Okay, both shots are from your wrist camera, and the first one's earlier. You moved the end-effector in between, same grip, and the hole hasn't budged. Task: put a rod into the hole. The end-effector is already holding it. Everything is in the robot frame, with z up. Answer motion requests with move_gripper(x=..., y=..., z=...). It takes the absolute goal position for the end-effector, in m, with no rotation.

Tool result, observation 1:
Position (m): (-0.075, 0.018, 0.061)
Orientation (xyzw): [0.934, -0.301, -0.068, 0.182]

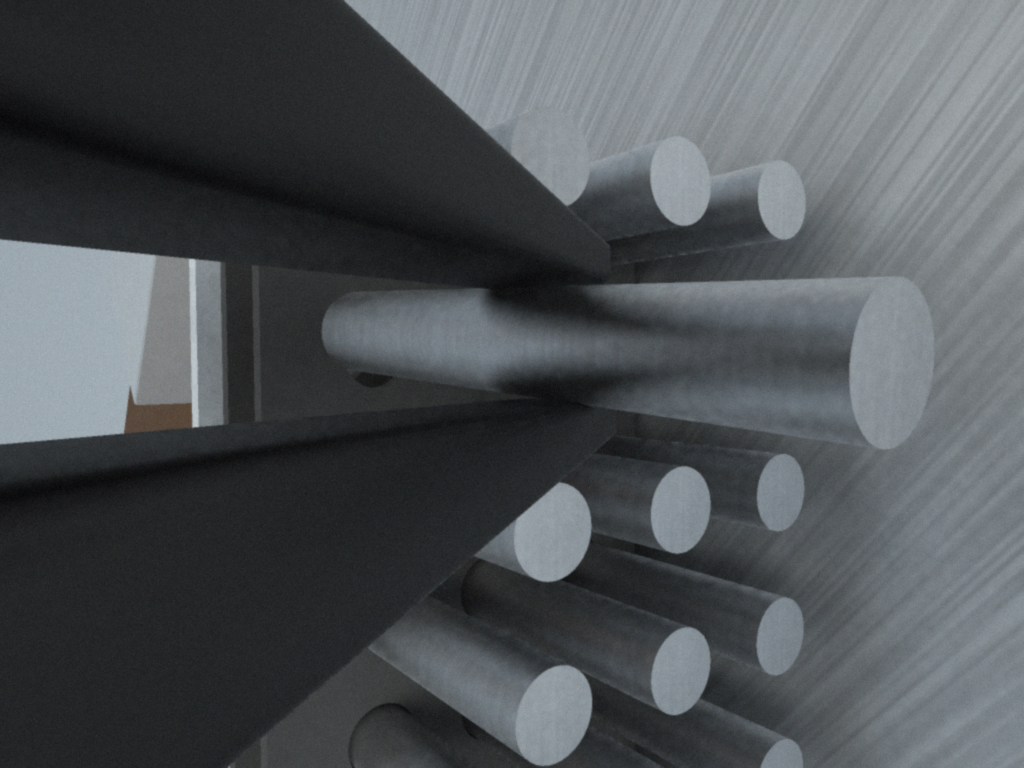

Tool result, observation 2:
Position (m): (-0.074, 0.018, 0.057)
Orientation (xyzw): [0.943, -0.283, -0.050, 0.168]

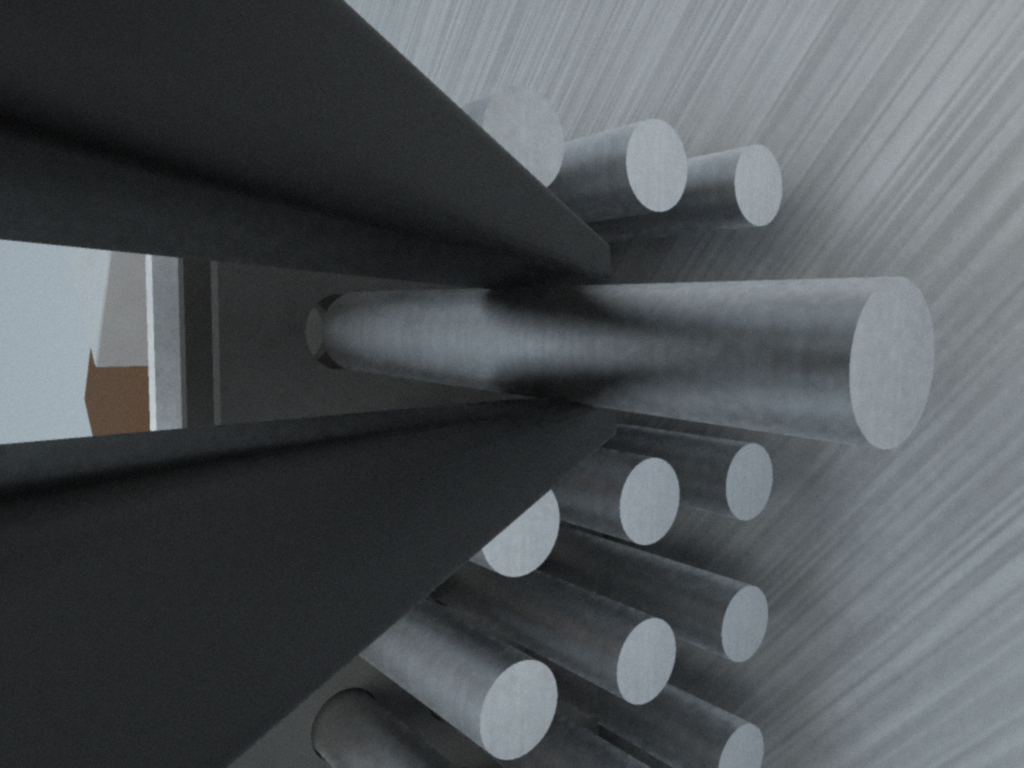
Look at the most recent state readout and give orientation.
[0.943, -0.283, -0.050, 0.168]

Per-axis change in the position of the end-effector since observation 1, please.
(0.001, 0.000, -0.004)
